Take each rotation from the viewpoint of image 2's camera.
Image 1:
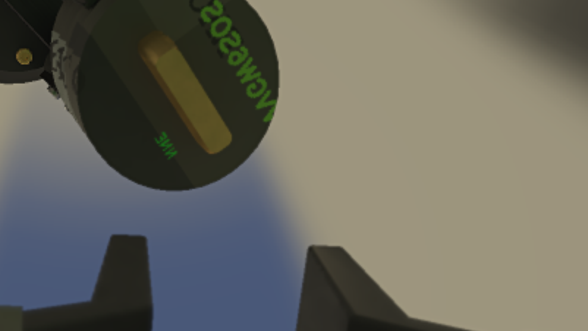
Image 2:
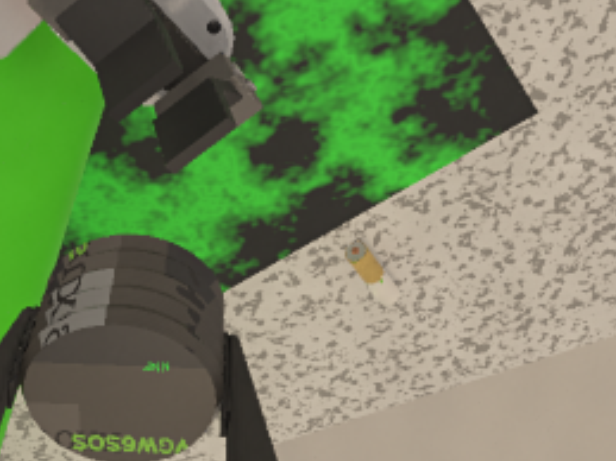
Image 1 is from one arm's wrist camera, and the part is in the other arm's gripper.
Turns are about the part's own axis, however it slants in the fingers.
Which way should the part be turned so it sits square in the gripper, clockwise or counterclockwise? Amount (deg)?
Clockwise, 7°
